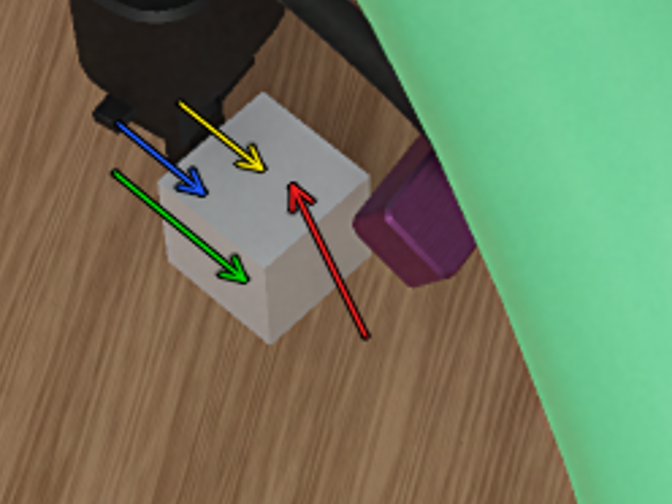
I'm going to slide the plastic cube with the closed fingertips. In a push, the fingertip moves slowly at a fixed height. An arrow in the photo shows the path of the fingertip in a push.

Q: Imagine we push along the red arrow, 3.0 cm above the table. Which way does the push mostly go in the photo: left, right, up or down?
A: up

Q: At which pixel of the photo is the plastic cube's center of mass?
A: (266, 219)

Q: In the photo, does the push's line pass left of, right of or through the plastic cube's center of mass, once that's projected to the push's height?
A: Right of it

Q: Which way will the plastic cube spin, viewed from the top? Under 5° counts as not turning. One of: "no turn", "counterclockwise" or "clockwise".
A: counterclockwise
